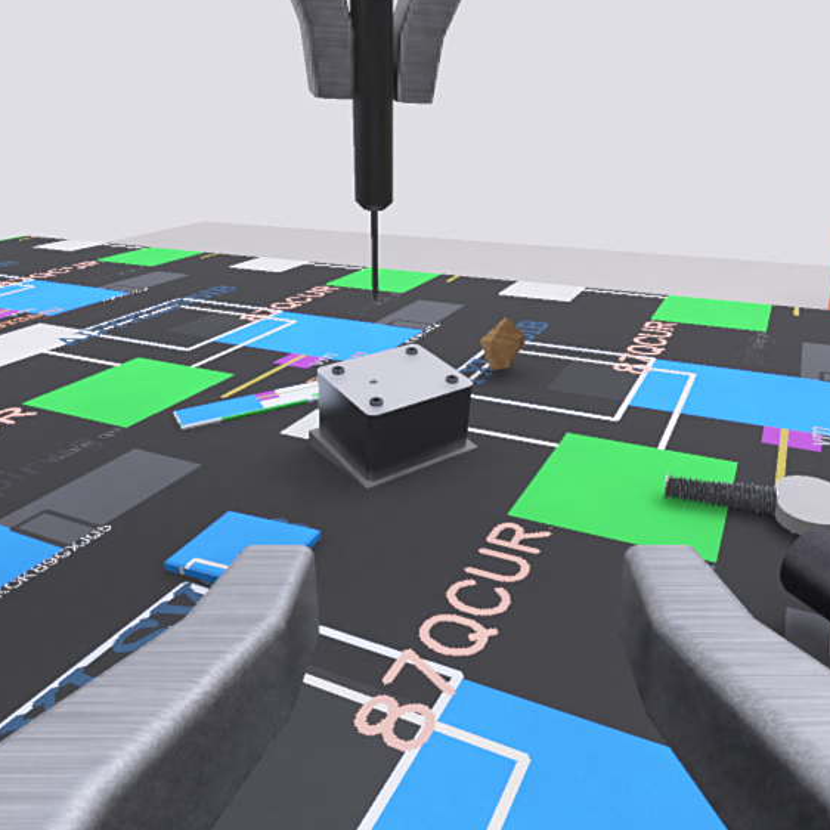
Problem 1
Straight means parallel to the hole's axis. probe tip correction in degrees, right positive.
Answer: -1.6
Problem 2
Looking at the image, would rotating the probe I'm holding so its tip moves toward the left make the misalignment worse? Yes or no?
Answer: No
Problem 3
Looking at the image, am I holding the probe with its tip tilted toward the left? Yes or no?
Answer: No
